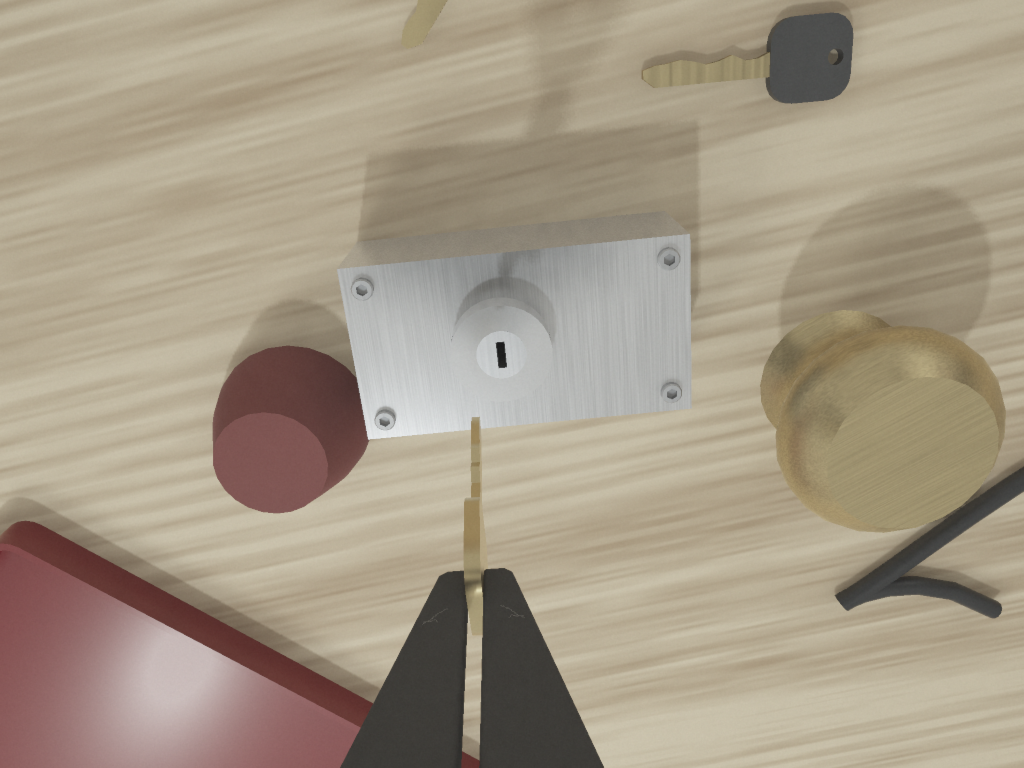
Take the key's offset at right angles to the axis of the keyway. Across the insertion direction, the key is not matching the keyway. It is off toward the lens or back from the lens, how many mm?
Back from the lens, 5.6 mm.
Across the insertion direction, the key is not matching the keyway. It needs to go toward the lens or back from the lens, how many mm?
Toward the lens, 5.6 mm.
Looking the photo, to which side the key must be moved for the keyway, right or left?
Right
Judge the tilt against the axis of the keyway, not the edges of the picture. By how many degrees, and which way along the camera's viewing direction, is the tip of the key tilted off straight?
17.7° toward the camera
